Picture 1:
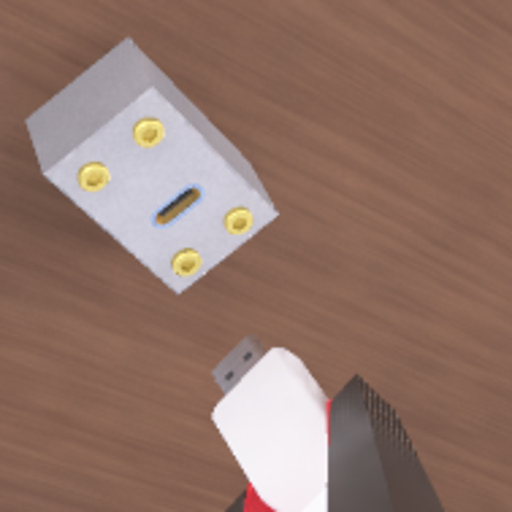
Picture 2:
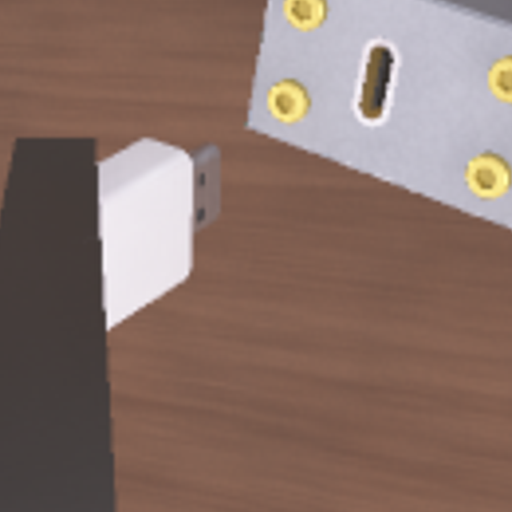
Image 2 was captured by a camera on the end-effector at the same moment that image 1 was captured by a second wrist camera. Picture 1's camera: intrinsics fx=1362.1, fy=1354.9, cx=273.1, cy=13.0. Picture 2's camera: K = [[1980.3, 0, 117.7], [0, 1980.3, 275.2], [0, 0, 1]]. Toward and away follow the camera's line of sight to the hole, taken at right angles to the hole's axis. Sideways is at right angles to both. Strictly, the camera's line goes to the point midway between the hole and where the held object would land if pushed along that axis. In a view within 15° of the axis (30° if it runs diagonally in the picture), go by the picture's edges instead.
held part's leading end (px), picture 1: [234, 355]
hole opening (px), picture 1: [177, 206]
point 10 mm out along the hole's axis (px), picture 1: [194, 241]
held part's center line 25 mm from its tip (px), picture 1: [314, 476]
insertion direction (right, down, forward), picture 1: [-0.32, -0.45, 0.83]
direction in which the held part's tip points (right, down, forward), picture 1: [-0.42, -0.41, 0.81]
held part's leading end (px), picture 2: [211, 181]
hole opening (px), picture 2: [376, 82]
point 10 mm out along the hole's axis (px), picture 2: [332, 104]
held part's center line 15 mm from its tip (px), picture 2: [114, 239]
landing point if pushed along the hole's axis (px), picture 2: [400, 84]
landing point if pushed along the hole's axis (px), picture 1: [164, 199]

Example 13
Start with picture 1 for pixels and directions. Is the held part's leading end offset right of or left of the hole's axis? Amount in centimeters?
left, 0.2 cm

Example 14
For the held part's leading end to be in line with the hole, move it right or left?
right

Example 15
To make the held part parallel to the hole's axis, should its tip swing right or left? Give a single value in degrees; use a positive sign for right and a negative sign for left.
7

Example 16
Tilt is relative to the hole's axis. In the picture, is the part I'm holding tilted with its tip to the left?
Yes

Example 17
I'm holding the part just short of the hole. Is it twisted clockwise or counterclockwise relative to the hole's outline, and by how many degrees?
Counterclockwise, 5 degrees.

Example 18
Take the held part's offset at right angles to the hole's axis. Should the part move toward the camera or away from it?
away

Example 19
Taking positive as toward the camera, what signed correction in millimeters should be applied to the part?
-3 mm
